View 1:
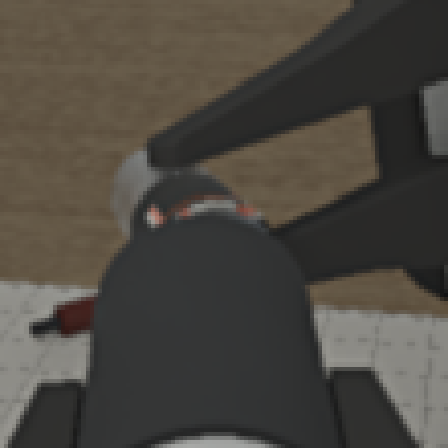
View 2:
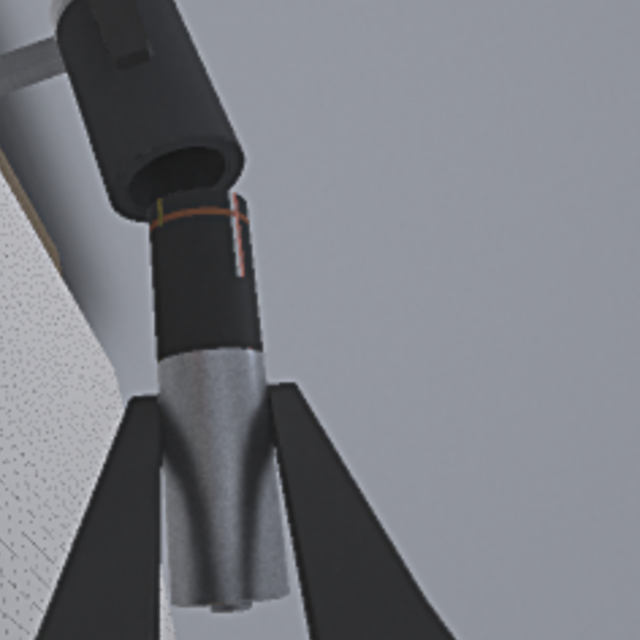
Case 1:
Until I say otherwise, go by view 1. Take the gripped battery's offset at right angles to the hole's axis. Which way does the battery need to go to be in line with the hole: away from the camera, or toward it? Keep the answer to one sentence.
It needs to go away from the camera.
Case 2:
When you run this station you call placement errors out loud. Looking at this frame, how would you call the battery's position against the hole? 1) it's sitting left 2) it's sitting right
2
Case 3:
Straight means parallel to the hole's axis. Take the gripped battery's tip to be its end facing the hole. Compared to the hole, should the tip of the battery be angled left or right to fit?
Left.
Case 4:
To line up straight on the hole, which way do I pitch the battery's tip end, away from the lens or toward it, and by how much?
Away from the lens, 15.4°
